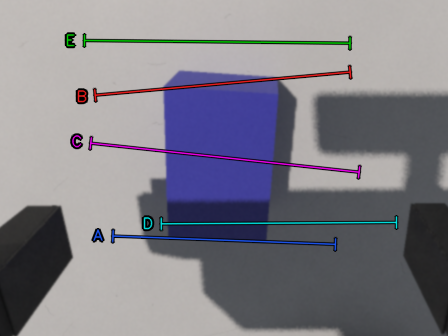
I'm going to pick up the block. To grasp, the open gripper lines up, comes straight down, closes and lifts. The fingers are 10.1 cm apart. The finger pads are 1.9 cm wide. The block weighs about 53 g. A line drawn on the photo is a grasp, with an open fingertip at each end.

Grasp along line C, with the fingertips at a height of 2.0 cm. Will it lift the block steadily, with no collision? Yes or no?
Yes
